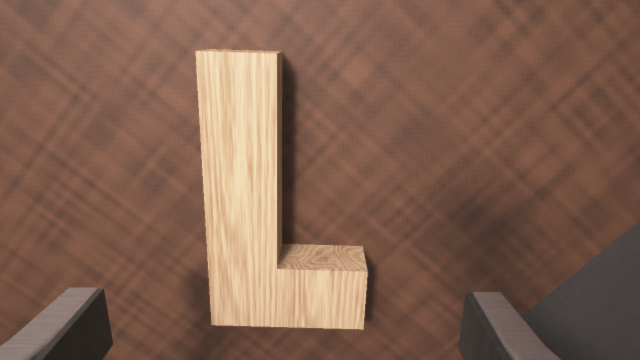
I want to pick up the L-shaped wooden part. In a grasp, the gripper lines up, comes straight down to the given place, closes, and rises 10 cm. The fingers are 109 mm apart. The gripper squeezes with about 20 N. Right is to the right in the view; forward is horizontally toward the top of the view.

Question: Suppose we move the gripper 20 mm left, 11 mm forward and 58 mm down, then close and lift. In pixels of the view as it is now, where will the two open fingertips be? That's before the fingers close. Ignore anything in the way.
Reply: (121, 210) and (374, 213)

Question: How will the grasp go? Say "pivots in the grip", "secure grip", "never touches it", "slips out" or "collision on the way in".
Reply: secure grip

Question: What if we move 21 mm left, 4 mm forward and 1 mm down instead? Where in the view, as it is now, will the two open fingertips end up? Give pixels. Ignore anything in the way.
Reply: (40, 303) and (393, 307)

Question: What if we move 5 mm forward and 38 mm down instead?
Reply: (152, 246) and (432, 249)

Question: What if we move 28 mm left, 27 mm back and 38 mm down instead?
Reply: (94, 313) and (358, 316)

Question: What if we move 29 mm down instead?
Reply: (145, 267) and (437, 271)
